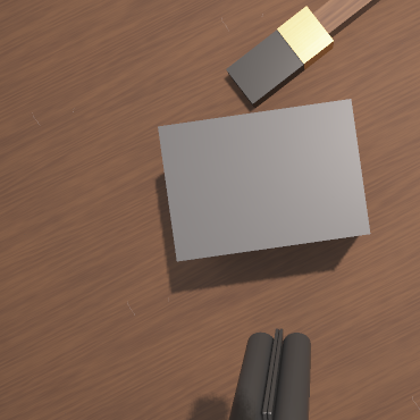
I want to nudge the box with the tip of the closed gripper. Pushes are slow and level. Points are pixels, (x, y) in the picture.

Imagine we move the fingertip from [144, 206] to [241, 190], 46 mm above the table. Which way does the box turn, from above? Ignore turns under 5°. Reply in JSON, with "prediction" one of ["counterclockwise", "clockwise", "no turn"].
{"prediction": "no turn"}
